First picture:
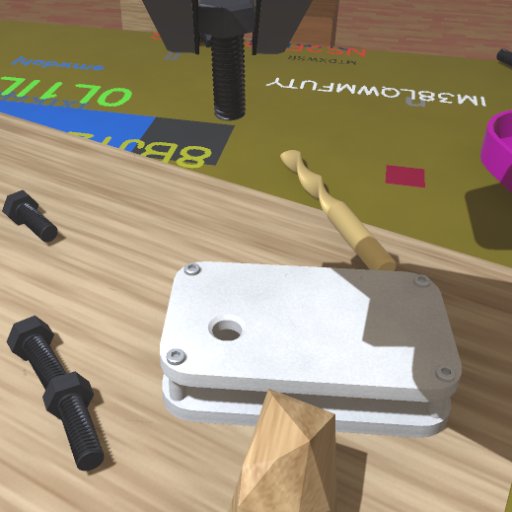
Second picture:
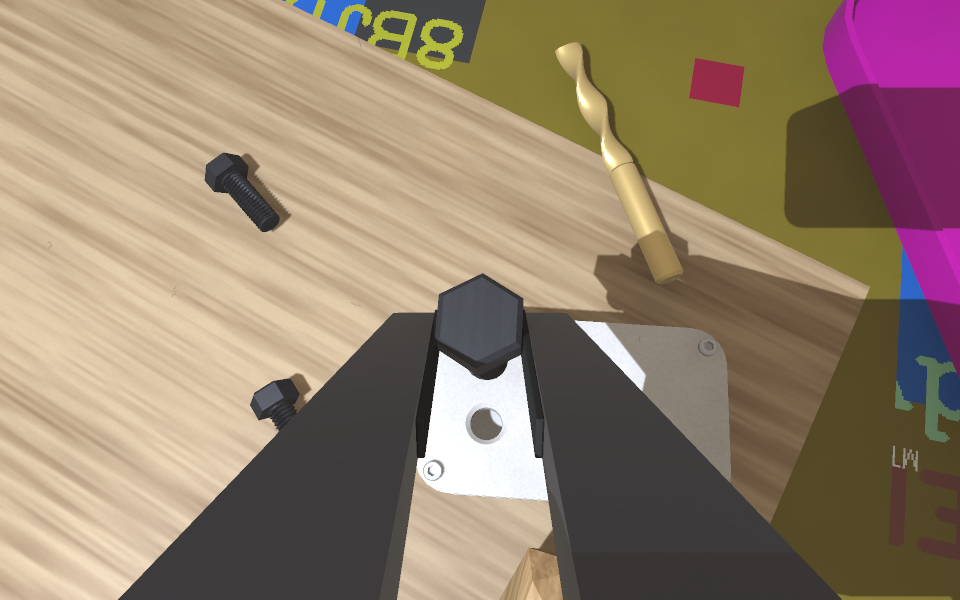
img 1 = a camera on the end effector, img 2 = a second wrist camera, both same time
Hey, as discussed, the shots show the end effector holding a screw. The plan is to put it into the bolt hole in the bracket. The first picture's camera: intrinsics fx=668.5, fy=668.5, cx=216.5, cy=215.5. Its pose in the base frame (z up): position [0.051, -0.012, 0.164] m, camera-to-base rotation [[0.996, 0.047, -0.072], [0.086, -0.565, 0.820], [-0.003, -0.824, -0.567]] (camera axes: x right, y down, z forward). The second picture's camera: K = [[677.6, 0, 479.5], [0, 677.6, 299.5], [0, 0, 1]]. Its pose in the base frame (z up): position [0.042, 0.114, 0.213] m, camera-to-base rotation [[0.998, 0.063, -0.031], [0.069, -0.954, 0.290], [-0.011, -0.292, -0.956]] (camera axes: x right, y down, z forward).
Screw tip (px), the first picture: (229, 114)
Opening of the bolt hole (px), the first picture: (227, 327)
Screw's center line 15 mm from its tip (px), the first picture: (228, 56)
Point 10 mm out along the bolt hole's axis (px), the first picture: (227, 302)
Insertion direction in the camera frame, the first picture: [0.00, 0.82, 0.57]
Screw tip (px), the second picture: (487, 359)
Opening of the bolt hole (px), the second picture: (486, 423)
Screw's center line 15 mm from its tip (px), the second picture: (483, 340)
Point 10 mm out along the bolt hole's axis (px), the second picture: (486, 418)
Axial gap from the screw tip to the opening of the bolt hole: 69.6 mm
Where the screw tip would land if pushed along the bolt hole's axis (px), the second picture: (487, 410)
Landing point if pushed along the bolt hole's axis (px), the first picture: (228, 319)

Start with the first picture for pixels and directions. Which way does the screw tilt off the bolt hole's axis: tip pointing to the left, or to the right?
Right

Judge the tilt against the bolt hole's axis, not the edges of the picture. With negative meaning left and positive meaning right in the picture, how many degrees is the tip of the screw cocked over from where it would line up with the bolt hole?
2.3°

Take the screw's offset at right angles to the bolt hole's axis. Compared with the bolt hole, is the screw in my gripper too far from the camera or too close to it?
It's too far from the camera.

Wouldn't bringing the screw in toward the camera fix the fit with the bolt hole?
Yes

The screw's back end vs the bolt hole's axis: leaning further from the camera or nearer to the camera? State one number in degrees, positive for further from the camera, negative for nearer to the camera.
0.0

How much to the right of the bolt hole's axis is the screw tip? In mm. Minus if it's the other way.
0.2

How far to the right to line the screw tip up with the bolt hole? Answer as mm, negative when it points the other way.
-0.2
